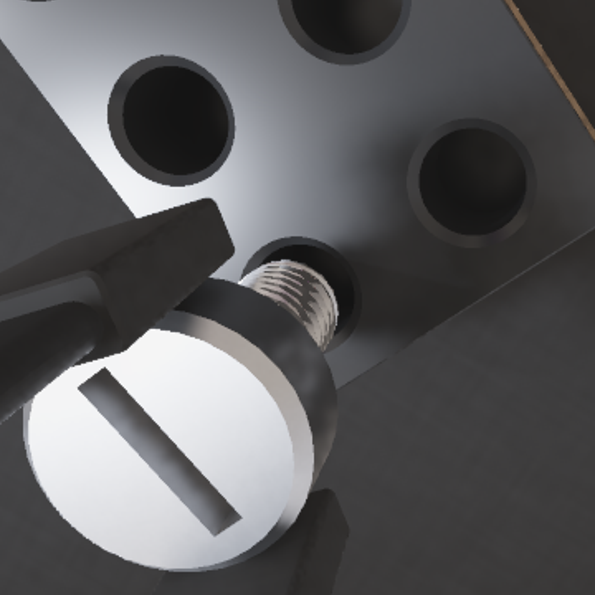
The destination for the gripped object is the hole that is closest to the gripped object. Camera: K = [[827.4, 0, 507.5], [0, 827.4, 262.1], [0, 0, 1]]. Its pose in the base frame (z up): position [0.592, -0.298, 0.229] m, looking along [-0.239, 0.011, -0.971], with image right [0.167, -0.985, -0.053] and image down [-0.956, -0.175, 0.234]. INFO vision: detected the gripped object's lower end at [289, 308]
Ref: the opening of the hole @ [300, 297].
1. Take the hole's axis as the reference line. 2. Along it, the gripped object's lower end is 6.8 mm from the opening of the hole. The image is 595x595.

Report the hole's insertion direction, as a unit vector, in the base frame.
[0.00, 0.00, -1.00]
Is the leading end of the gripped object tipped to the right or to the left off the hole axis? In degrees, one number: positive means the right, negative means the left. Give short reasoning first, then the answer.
Leading end at [289, 308]
50 mm back along its center line: [179, 433]
If it were straight, that would be at [172, 416]
The difference has a component of 5.0 px to the right
At about 7.36 px/mm, that's 5.0 / 7.36 = 0.7 mm
Its back end leans asin(0.7 / 50) = 1° that way, so its leading end points to the left
Answer: -1
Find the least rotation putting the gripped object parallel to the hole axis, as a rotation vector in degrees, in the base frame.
[-1, 3, 0]
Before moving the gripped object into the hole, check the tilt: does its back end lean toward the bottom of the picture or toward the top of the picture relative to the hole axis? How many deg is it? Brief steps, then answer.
Leading end at [289, 308]
50 mm back along its center line: [179, 433]
If it were straight, that would be at [172, 416]
The difference has a component of 17.2 px toward the bottom of the picture
At about 7.01 px/mm, that's 17.2 / 7.01 = 2.5 mm
Its back end leans asin(2.5 / 50) = 3° that way, so its leading end points toward the top of the picture
Answer: Down, 3°
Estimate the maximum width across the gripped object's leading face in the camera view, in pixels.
96 px
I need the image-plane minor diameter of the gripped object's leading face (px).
86 px
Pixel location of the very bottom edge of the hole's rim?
[303, 347]
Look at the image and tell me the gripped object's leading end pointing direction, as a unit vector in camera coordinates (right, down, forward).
[0.04, -0.28, 0.96]
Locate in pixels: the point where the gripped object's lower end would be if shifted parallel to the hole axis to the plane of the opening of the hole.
[299, 298]
